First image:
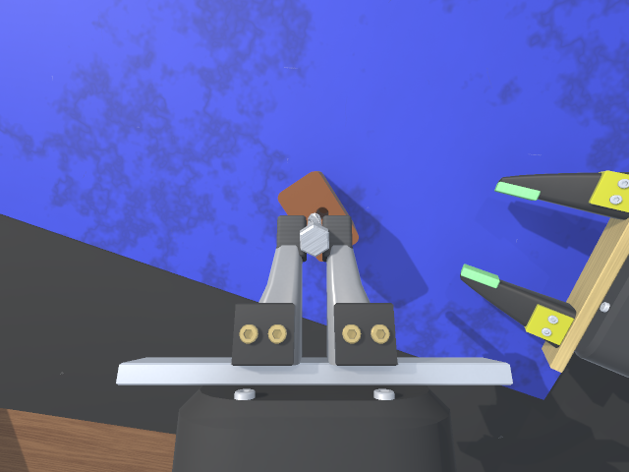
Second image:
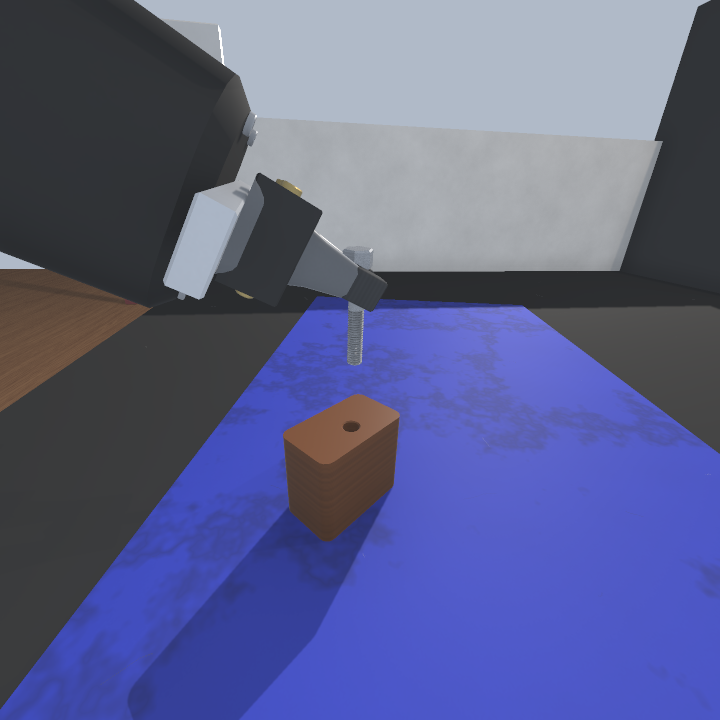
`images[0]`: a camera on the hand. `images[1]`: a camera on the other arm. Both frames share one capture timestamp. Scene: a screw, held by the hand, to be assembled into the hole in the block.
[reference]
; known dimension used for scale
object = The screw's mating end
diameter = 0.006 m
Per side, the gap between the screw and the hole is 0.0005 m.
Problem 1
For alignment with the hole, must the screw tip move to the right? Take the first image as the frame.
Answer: yes

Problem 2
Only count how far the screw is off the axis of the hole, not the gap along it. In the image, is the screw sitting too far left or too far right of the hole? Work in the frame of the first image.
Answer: Left

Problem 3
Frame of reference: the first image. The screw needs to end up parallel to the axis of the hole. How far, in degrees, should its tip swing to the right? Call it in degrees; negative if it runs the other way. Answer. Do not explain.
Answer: 3

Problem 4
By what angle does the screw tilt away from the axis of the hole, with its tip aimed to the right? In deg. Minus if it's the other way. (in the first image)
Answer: -3

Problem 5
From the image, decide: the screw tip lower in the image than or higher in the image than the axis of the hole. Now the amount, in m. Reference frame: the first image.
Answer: higher, 0.0017 m
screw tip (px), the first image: [314, 219]
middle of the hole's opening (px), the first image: [322, 214]
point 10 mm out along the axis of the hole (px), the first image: [321, 216]
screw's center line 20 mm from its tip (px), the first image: [314, 227]
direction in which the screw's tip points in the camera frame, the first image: [0.00, -0.22, 0.97]
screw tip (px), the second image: [354, 362]
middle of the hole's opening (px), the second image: [350, 426]
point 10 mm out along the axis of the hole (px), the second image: [351, 405]
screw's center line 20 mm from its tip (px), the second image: [356, 313]
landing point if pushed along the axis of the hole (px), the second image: [353, 421]
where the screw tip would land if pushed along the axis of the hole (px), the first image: [317, 210]

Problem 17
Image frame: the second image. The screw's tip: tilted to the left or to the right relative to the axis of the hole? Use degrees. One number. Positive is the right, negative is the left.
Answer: -1
